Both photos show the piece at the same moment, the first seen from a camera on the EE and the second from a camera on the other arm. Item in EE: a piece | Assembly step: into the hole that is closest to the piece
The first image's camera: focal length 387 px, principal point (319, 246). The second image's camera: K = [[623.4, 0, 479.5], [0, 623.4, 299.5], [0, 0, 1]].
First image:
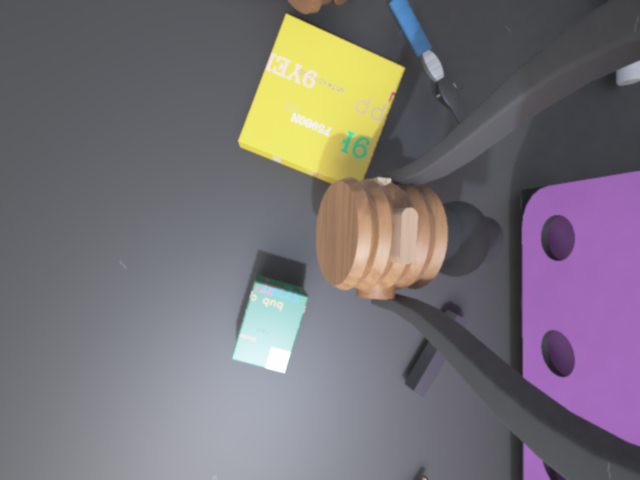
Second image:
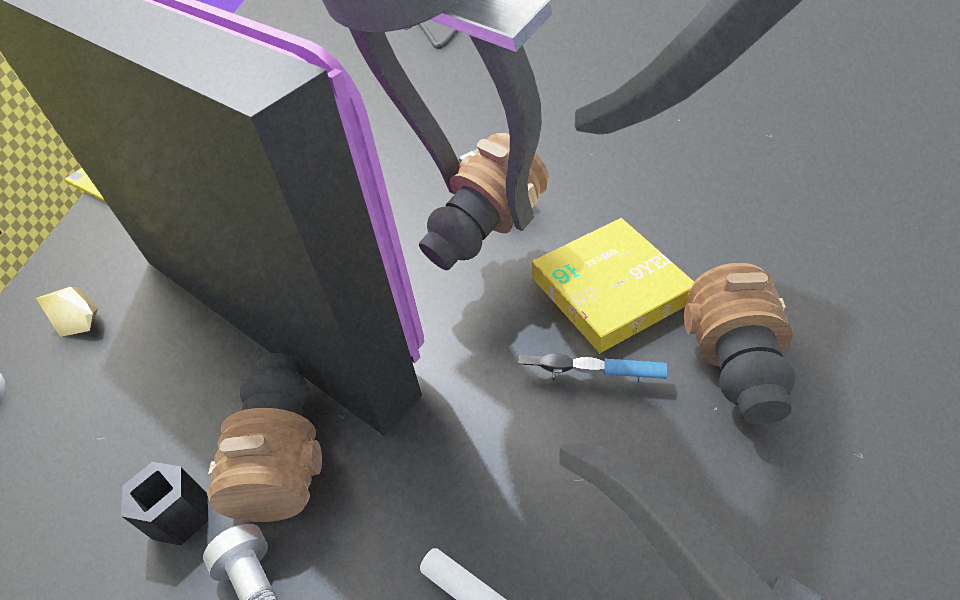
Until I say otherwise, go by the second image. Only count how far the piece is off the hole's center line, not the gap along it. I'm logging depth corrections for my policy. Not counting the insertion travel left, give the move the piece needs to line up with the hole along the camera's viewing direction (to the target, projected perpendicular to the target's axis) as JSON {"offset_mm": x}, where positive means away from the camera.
{"offset_mm": 2.2}
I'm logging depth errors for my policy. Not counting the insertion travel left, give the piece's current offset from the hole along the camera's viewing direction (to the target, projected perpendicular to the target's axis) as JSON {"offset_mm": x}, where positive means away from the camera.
{"offset_mm": -2.2}
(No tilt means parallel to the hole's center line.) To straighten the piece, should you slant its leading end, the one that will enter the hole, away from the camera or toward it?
toward
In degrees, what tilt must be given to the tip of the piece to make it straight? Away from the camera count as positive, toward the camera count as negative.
-13.7°
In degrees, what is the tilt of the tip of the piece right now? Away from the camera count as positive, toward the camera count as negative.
+13.7°
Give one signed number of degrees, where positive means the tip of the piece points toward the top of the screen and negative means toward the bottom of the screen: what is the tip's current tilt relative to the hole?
-5.2
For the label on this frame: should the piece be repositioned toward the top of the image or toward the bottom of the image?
Bottom
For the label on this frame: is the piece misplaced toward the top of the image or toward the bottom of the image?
Top
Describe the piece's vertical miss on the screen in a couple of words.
Too far up
